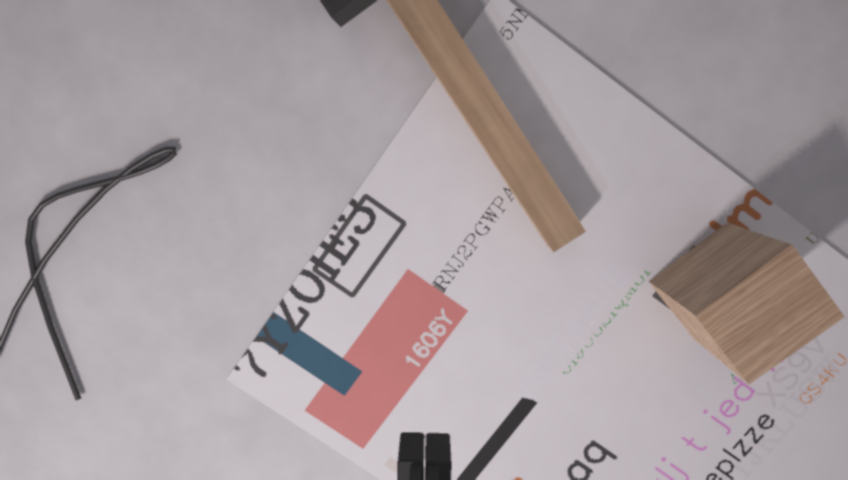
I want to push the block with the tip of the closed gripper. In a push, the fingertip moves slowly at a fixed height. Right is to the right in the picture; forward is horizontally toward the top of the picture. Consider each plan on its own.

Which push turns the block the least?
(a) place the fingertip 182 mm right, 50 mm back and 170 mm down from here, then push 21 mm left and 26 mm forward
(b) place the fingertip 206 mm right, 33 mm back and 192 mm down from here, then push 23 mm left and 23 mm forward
(b)

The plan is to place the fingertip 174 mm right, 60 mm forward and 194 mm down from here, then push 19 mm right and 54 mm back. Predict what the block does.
It slides, and turns clockwise by about 45° (seen from above).

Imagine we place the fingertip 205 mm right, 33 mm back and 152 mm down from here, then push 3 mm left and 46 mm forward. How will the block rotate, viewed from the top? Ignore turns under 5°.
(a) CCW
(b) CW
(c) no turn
a

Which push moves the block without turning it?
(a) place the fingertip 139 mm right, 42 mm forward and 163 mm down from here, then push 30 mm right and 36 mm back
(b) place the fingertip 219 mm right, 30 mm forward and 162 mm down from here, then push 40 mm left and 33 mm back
(a)
